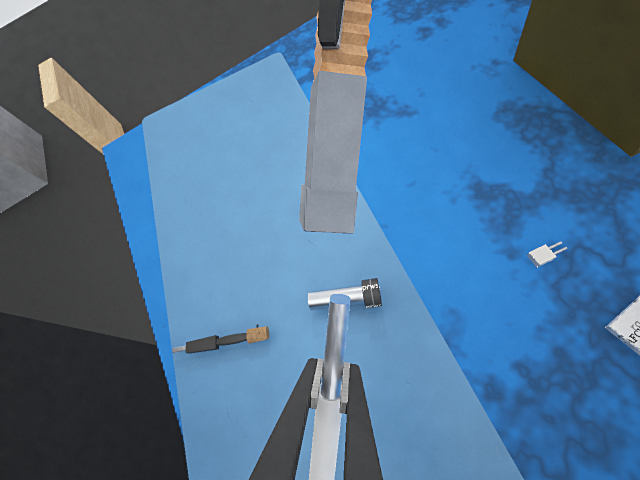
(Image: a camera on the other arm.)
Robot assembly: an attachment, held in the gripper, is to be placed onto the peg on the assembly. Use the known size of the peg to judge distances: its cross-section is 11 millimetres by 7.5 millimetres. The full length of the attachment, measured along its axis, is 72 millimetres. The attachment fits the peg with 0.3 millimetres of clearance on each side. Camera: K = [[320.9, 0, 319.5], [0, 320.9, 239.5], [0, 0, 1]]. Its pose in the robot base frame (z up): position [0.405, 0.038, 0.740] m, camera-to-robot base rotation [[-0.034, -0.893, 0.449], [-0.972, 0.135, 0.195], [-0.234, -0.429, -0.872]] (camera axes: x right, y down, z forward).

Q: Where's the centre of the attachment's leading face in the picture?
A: (324,226)
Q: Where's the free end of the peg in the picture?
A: (340,298)
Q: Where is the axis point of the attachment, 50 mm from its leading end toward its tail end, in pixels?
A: (337,73)
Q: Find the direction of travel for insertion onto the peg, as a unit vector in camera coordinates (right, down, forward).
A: [-0.09, 0.98, 0.17]
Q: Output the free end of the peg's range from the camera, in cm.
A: 12.0 cm
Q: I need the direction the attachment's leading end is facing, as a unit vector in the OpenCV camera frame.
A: [-0.08, 0.97, 0.23]
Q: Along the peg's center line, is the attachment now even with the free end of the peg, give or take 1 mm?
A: No
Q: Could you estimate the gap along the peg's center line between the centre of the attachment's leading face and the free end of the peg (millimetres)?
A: 26 mm
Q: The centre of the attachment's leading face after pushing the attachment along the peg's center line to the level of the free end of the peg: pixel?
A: (318,295)
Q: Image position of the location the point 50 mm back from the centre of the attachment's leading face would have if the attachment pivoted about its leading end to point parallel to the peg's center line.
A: (338,76)
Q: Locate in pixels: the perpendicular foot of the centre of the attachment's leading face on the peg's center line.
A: (347,229)
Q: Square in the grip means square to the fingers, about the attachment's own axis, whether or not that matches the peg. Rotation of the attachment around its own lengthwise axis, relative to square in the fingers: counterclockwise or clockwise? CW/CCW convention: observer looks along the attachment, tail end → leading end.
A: Counterclockwise
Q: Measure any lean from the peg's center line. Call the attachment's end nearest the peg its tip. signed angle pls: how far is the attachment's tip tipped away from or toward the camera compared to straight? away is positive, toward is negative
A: +3°
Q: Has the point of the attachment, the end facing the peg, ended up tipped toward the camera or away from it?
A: Away from it
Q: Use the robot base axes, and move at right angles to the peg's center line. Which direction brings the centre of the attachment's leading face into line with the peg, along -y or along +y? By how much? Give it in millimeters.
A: -y, 8 mm
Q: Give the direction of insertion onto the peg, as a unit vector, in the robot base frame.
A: [-0.80, 0.25, -0.55]
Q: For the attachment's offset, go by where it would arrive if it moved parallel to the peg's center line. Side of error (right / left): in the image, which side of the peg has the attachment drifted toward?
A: Left
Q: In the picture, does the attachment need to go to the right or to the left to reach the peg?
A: It needs to go to the right.
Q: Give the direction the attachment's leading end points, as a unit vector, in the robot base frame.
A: [-0.76, 0.25, -0.60]
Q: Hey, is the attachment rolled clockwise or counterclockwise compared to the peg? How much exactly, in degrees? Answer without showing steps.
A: Counterclockwise, 16°
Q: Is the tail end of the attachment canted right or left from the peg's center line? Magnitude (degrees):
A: 0°
